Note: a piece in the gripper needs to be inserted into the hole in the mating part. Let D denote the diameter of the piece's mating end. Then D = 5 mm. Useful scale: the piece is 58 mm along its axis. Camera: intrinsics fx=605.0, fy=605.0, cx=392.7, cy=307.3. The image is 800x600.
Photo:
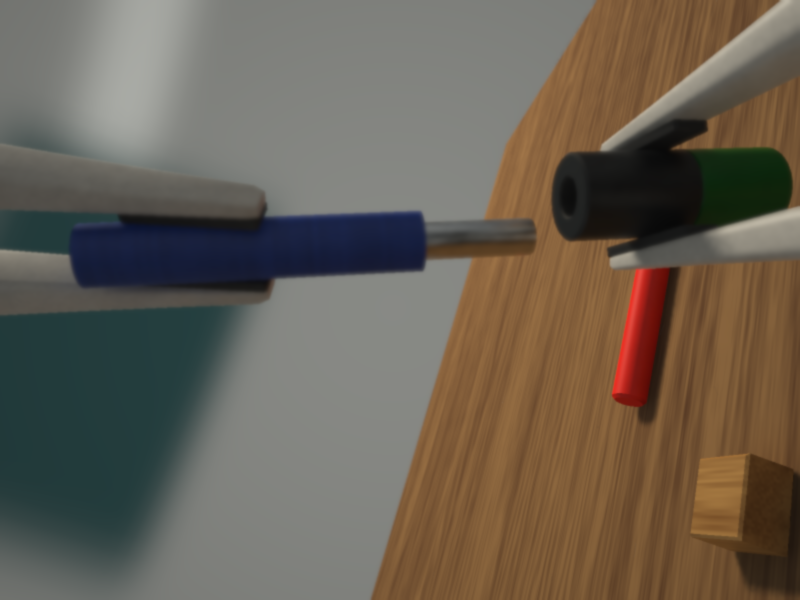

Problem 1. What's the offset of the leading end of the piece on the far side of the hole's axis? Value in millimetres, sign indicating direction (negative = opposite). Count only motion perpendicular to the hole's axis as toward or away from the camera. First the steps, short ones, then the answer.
Tip at (530, 236), hole at (567, 197)
Gap along the axis ≈ 6.0 mm
Pushed straight in, it lands at (571, 234)
Its miss has a component of 4.2 px nearer to the camera
Scale that way ≈ 3.07 px/mm
Offset = 4.2 / 3.07 = 1.4 mm
Answer: -1.4
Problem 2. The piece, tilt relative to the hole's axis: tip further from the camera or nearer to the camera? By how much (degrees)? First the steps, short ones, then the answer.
If it were straight, the piece would be seen about 70° from end-on
It's seen about 70° from end-on
Its back end leans 70 - 70 = 0°
Answer: 0 degrees
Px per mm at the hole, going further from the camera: 3.1
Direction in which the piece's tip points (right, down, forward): [0.99, -0.06, 0.13]
